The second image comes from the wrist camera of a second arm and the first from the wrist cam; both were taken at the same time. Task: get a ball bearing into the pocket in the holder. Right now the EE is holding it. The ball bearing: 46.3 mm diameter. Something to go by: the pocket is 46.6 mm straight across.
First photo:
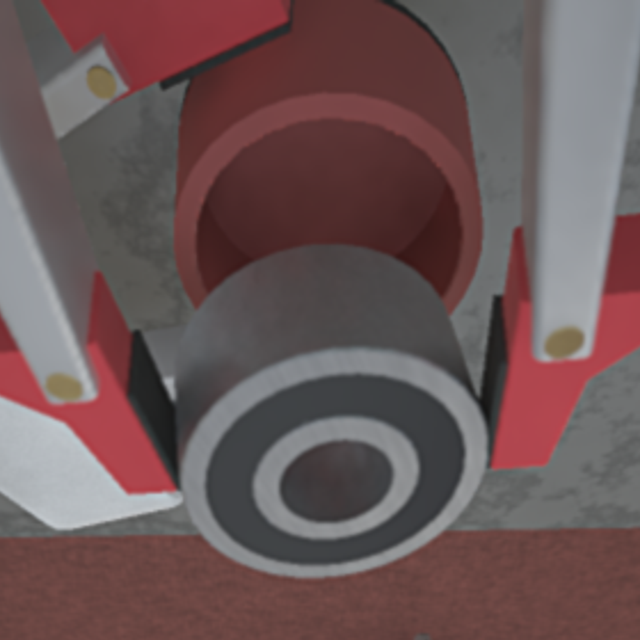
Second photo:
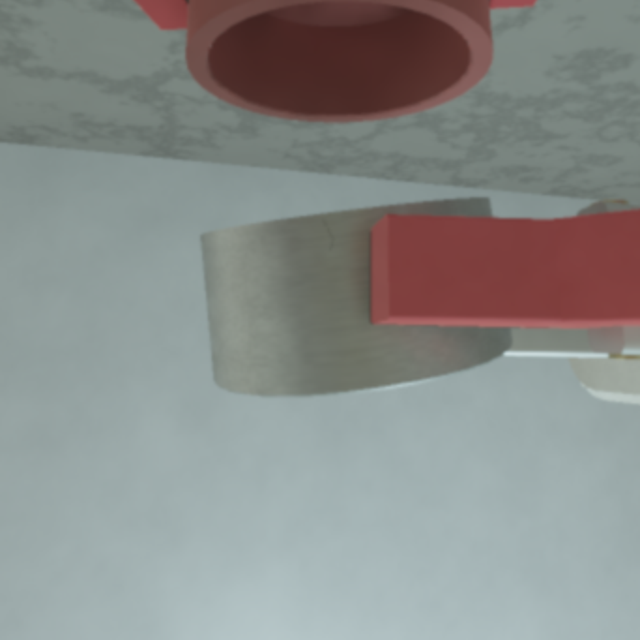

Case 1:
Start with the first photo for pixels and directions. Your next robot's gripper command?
Tilt the ball bearing's tail end 6° left and 8° away from the camera, pivoting on its leading end. Move the ball bearing 3 mm right. Then slide it straight in.

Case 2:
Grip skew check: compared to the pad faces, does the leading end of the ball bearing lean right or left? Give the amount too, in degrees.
9° left
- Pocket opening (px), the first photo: (328, 260)
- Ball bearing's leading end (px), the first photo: (317, 385)
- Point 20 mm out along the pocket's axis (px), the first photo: (332, 349)
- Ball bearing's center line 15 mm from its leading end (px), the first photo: (330, 451)
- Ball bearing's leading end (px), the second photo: (345, 218)
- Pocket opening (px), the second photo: (339, 71)
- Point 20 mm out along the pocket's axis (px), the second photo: (341, 179)
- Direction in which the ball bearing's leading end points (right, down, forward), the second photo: [-0.13, -0.98, 0.14]
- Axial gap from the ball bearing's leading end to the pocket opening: 27 mm
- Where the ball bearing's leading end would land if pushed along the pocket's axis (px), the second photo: (342, 64)
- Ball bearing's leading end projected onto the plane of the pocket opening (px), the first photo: (312, 261)

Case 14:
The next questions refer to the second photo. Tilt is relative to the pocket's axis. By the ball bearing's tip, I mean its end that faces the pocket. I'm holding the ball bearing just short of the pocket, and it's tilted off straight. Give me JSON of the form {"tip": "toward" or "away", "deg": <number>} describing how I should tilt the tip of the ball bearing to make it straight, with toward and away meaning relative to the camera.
{"tip": "away", "deg": 8}

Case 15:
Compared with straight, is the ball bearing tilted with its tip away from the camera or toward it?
It's tilted with its tip toward the camera.
